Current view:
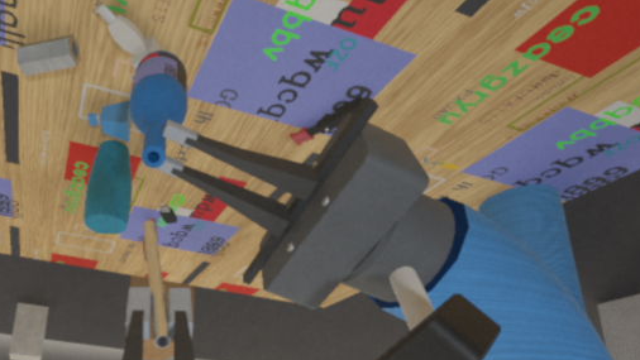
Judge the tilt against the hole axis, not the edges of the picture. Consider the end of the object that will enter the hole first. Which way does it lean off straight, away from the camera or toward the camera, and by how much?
Away from the camera, 8°
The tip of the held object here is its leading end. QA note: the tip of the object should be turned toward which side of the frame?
Right
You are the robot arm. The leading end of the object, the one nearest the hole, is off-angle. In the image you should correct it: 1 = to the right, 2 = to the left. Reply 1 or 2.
1
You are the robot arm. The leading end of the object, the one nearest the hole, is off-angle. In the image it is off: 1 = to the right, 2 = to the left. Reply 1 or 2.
2
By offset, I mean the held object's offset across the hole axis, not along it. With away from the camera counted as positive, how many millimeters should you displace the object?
2.1 mm
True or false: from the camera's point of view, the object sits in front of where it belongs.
True
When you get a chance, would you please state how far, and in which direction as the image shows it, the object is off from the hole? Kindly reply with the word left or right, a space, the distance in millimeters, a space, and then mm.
right 1.0 mm
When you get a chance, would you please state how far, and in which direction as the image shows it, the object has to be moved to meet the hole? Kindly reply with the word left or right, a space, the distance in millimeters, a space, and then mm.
left 1.0 mm
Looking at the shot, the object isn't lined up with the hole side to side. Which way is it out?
Right
